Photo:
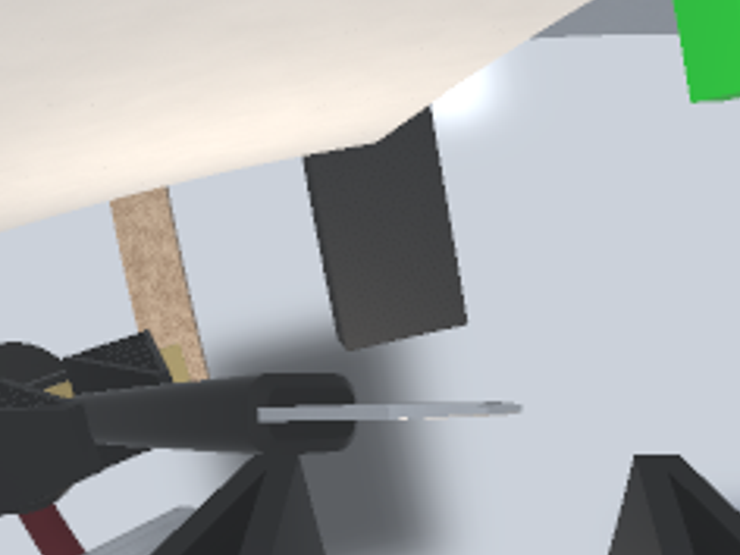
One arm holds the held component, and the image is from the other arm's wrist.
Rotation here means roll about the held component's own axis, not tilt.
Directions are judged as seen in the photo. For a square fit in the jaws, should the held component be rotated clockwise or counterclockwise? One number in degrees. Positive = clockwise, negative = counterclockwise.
-18
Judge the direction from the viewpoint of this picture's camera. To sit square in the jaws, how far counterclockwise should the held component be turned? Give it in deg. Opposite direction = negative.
18
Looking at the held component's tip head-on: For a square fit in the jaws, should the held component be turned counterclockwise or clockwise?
counterclockwise
